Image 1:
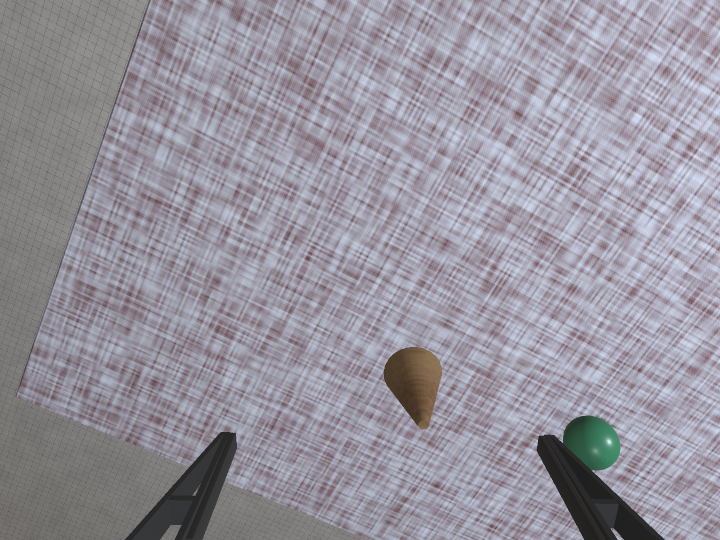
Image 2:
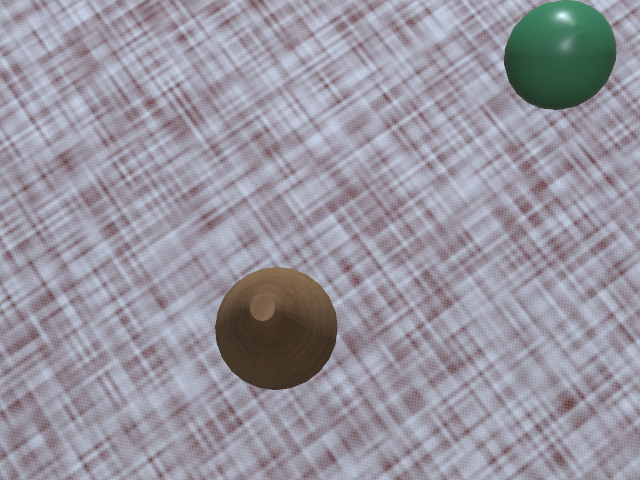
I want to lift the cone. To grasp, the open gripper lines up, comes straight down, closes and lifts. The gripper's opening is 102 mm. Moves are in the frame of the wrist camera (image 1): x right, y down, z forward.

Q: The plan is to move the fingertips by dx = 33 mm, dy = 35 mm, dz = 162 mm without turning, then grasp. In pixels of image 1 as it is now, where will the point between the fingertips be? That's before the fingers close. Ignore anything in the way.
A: (420, 405)

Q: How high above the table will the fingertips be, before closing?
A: 46 mm

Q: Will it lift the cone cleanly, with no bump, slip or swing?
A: Yes

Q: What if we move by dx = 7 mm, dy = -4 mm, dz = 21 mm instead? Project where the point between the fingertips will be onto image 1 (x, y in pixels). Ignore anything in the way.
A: (403, 411)

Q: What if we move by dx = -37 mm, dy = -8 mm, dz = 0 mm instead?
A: (279, 418)

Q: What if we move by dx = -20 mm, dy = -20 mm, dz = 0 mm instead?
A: (328, 381)
